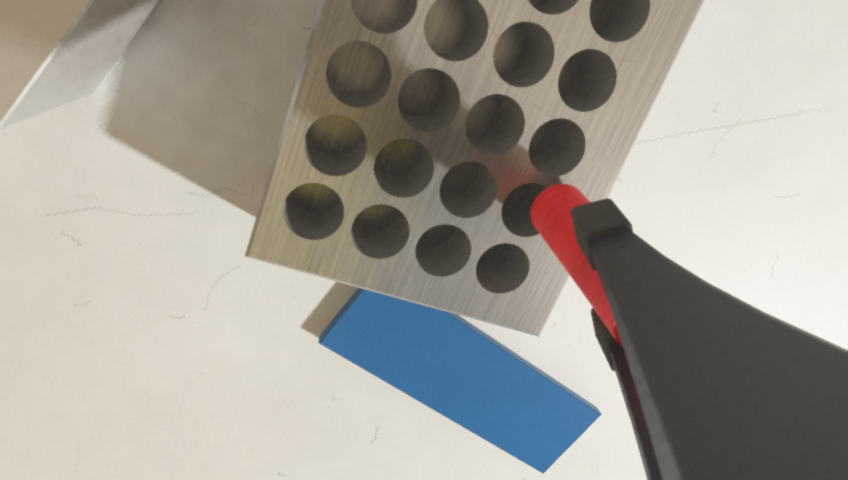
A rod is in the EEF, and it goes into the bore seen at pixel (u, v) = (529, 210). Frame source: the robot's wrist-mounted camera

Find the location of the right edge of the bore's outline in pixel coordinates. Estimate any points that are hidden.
(556, 209)
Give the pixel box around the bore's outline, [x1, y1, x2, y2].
[501, 182, 556, 237]
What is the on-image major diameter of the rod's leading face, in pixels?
58 px
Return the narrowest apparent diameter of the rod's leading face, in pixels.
46 px
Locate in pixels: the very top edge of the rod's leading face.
(561, 183)
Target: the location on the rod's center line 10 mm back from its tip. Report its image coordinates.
(570, 224)
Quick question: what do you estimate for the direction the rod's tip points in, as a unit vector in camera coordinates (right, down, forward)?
[-0.18, -0.48, 0.86]
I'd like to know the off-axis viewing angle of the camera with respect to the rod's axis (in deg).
34.8 deg
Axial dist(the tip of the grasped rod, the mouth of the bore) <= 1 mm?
No
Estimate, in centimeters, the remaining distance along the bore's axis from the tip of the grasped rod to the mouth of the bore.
0.5 cm
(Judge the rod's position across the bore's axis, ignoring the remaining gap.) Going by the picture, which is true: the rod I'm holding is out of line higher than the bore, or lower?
higher
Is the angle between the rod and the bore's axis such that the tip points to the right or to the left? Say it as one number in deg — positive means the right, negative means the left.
-2.0
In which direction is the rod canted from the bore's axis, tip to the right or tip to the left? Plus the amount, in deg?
Left, 2.0 deg
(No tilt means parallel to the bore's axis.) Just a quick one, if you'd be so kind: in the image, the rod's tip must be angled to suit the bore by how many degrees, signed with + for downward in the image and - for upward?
+7.4°
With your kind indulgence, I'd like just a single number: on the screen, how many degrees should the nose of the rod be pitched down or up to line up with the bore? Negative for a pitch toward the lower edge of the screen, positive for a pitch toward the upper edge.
-7.4°
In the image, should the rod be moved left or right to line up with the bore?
Left
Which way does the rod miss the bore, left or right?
right
